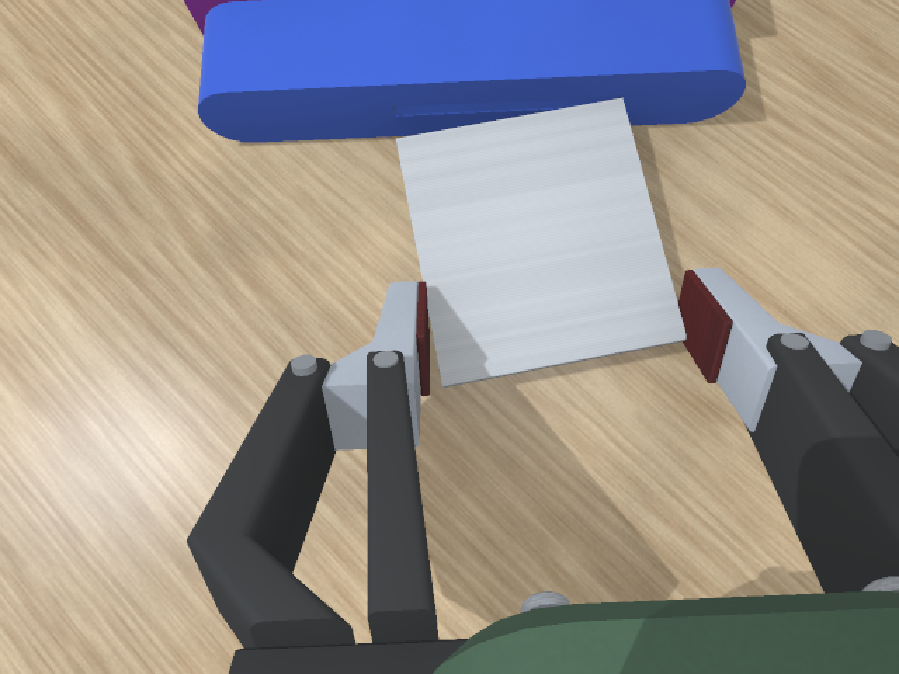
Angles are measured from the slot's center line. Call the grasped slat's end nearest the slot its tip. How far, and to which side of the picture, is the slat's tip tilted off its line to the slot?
8° to the left
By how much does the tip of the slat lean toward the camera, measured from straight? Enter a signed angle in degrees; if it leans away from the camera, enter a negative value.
6°
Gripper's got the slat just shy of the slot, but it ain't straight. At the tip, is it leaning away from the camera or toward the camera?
Toward
